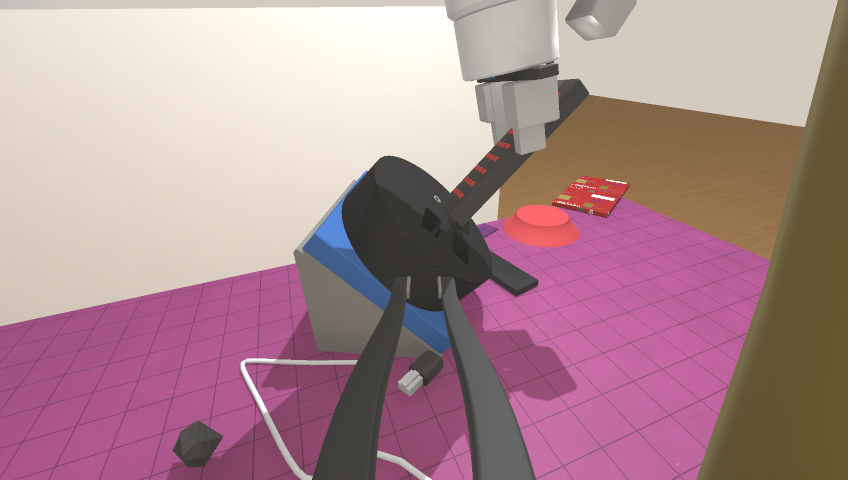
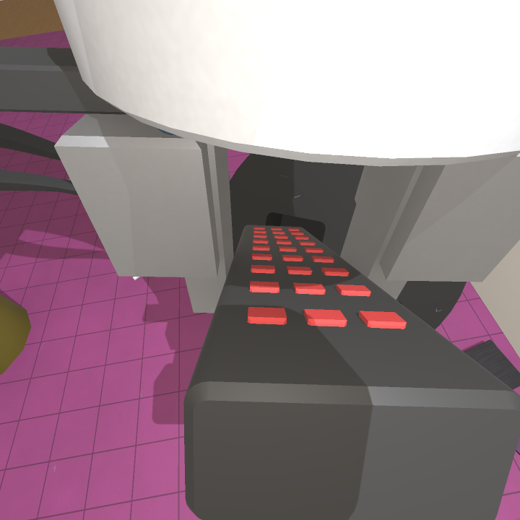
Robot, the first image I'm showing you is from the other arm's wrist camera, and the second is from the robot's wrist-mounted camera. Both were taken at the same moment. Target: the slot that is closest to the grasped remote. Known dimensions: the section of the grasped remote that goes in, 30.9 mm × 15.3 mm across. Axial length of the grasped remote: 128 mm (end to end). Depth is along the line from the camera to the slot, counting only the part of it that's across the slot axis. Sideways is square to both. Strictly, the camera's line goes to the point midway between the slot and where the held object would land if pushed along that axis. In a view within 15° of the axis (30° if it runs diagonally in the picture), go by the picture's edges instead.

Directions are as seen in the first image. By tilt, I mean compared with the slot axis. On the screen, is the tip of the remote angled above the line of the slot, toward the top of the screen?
No

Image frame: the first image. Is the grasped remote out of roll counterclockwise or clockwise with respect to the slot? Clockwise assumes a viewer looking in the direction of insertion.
Counterclockwise

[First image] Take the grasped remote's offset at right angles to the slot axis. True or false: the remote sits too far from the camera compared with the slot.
False

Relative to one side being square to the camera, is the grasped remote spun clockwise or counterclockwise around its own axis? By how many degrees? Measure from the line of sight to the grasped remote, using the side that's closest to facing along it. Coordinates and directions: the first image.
Counterclockwise, 23 degrees

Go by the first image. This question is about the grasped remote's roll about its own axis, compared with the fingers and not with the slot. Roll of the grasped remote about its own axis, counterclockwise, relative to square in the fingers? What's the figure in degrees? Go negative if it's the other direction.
-1

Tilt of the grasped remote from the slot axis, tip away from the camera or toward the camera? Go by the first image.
Toward

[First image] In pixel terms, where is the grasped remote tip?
[449, 215]

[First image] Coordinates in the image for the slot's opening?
[432, 222]

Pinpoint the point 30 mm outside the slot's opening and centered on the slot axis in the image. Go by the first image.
[458, 198]

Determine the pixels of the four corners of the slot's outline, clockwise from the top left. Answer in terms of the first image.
[426, 206], [441, 220], [438, 239], [421, 224]

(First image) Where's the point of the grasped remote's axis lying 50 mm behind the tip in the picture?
[495, 167]

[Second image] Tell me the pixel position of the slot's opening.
[293, 232]

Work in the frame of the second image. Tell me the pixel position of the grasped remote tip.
[273, 240]

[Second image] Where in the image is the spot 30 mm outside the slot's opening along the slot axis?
[282, 237]

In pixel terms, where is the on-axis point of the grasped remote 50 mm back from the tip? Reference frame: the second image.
[281, 263]

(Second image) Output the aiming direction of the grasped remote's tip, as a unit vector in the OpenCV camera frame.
[-0.01, -0.23, 0.97]

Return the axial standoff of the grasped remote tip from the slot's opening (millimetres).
17 mm

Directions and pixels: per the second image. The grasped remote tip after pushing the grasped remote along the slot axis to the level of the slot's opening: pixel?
[280, 237]

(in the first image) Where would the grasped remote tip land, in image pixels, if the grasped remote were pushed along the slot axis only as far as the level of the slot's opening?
[434, 229]

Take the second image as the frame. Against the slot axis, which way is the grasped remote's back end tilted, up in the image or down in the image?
Down

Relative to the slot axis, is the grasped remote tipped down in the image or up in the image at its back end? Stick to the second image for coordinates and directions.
Down
